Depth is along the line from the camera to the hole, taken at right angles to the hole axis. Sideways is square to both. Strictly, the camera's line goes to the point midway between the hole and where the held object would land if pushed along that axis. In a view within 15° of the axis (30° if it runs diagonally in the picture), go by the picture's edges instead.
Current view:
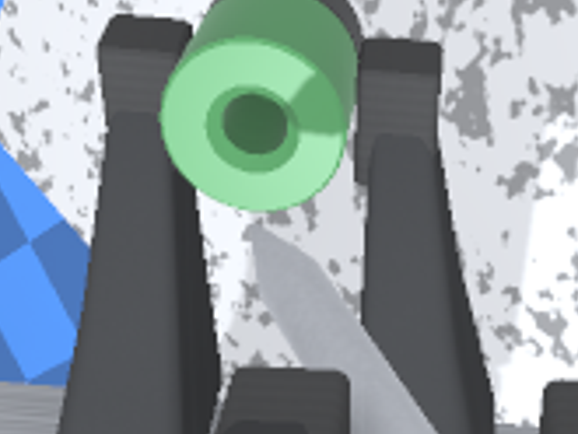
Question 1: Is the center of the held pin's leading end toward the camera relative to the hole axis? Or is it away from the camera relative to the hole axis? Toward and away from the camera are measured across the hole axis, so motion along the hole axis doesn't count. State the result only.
away

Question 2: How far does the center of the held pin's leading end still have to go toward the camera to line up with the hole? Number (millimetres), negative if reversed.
3

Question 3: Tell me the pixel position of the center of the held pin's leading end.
[253, 227]

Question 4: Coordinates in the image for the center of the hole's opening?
[252, 130]

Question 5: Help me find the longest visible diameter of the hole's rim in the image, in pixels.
68 px

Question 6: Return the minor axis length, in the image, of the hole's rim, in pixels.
60 px

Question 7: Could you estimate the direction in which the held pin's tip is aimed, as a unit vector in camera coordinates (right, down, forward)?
[-0.45, -0.63, 0.64]

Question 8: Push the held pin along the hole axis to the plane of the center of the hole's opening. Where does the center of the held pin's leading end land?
[271, 171]
